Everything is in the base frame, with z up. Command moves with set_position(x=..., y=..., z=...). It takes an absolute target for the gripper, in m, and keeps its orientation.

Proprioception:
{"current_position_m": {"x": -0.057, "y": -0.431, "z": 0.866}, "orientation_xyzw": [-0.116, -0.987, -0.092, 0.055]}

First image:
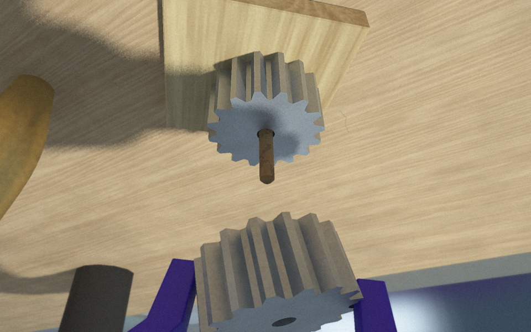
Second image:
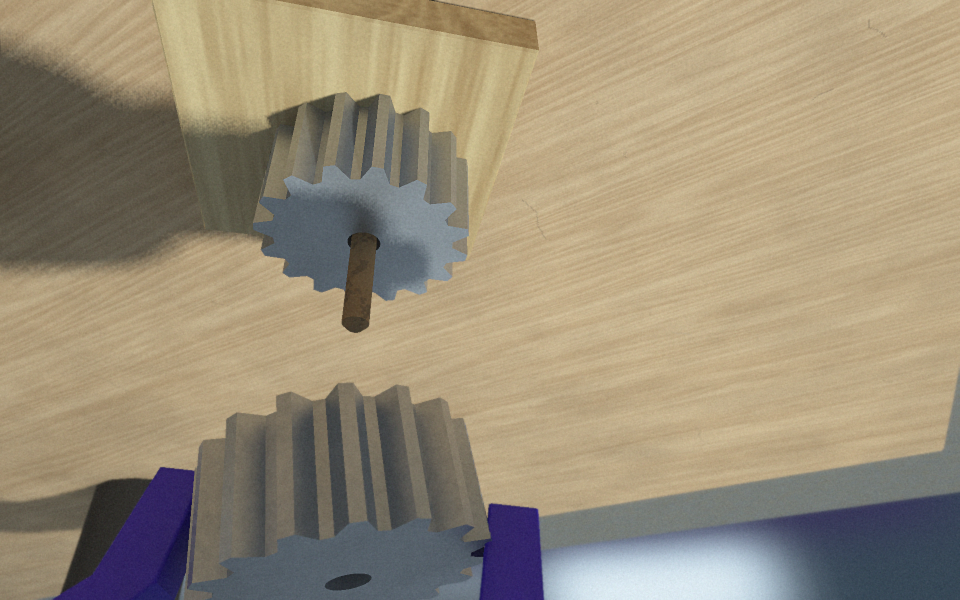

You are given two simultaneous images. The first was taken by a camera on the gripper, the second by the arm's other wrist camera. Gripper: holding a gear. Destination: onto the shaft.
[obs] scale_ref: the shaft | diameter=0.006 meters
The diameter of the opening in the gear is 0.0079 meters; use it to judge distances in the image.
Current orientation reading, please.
[-0.116, -0.987, -0.092, 0.055]
